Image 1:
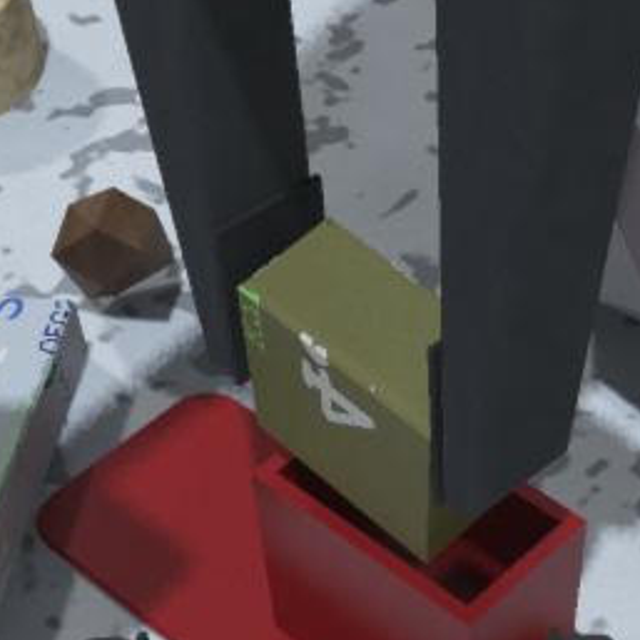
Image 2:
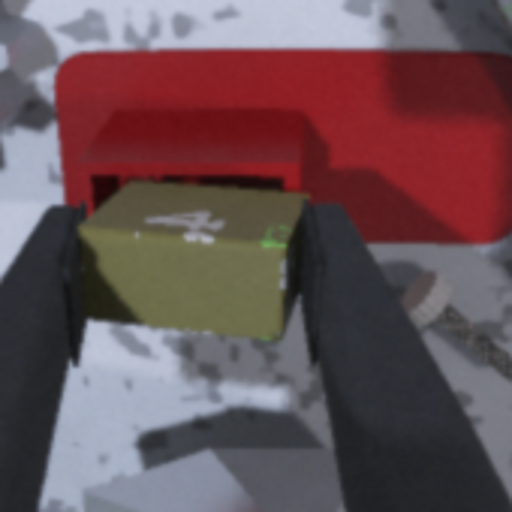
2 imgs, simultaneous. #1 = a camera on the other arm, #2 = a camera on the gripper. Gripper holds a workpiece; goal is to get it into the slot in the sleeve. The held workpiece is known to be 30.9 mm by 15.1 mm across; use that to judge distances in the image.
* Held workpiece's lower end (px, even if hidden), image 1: (381, 459)
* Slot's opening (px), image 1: (416, 496)
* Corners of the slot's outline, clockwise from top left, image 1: (275, 472), (369, 398), (561, 522), (467, 606)
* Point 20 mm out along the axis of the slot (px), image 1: (413, 383)
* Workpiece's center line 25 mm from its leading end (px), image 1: (377, 332)
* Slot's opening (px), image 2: (188, 223)
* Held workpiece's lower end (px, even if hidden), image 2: (218, 228)
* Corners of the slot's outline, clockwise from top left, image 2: (90, 175), (285, 175), (285, 271), (98, 268)
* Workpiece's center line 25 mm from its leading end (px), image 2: (181, 280)
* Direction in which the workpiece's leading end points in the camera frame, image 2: [0.22, -0.34, 0.91]
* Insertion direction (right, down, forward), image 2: [0.11, -0.43, 0.90]
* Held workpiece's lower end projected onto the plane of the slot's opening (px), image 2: (220, 221)
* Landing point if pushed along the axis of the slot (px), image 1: (382, 477)
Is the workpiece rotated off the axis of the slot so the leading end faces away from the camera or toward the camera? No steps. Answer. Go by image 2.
Away
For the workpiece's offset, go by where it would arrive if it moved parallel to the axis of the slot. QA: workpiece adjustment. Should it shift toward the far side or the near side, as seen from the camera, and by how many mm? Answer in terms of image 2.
Far side, 2.2 mm
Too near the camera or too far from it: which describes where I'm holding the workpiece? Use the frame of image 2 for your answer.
Too near the camera.
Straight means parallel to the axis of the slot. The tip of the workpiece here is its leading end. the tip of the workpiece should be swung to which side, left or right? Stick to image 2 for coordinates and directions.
left
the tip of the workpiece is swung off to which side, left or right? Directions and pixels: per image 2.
right
